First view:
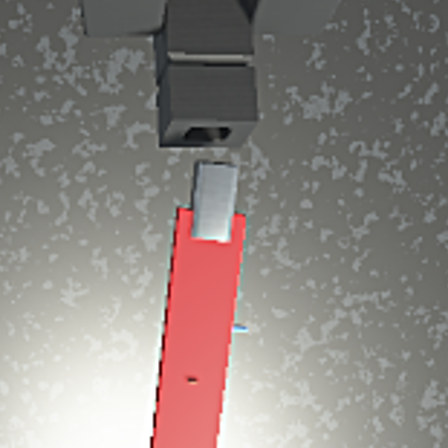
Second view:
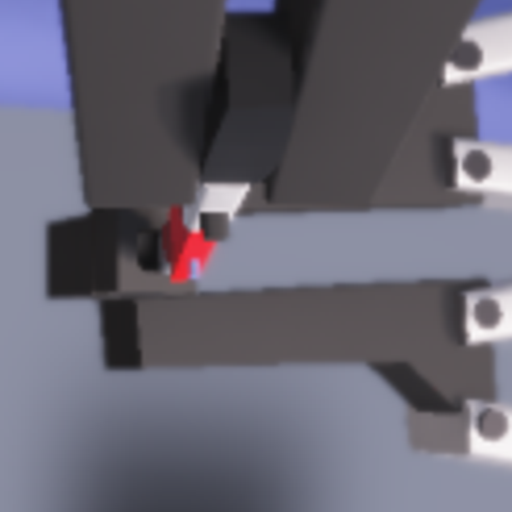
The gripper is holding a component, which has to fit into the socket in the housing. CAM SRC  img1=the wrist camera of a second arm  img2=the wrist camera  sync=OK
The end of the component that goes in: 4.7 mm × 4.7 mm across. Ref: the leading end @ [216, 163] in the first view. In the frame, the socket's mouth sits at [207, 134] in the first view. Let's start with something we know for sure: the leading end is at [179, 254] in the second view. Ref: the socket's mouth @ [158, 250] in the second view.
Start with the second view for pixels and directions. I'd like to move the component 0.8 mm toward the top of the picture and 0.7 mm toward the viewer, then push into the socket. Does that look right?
Not yet. Swing the component's rear end 9° toward the bottom of the picture and 21° away from the viewer, pivoting on its leading end. Then make that move, and guide it straight in.
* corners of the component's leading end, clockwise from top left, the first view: [193, 159], [233, 163], [240, 167], [199, 162]
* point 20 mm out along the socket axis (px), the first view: [216, 303]
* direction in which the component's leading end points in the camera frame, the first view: [0.10, -0.93, -0.36]
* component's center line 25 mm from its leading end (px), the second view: [195, 213]
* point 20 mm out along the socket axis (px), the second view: [241, 238]
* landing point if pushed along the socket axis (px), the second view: [165, 256]
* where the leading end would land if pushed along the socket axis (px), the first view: [215, 132]
